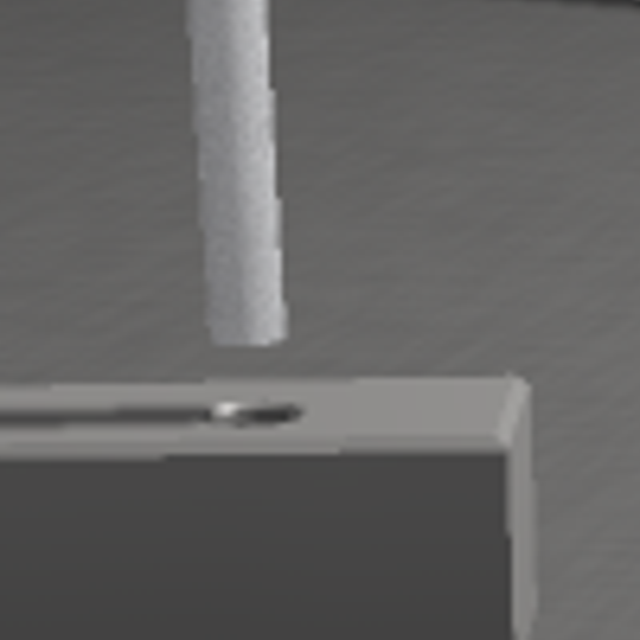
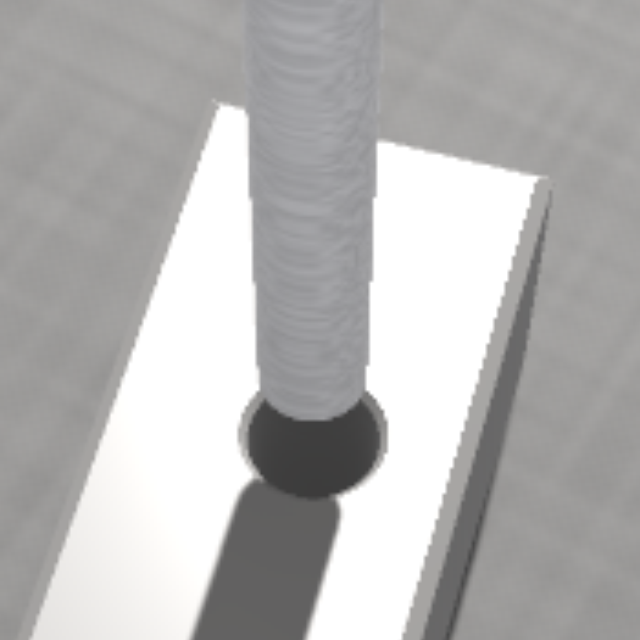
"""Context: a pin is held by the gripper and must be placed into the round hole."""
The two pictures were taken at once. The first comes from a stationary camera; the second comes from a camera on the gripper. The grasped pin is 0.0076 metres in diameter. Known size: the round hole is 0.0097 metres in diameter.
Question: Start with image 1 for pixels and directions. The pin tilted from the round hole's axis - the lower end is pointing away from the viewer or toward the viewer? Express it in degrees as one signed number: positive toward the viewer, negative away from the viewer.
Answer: 0.1
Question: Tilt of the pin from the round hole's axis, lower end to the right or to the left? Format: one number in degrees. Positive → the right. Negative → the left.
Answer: 0.4
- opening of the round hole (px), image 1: (252, 414)
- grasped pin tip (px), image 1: (247, 338)
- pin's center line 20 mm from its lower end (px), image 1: (235, 142)
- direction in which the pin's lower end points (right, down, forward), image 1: [0.06, 0.93, 0.37]
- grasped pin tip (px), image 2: (312, 373)
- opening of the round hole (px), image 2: (313, 435)
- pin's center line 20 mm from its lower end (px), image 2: (312, 185)
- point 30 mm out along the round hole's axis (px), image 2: (315, 160)
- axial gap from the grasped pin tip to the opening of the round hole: 0.79 cm
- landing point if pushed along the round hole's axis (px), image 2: (312, 435)
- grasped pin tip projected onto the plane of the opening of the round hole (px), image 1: (252, 414)
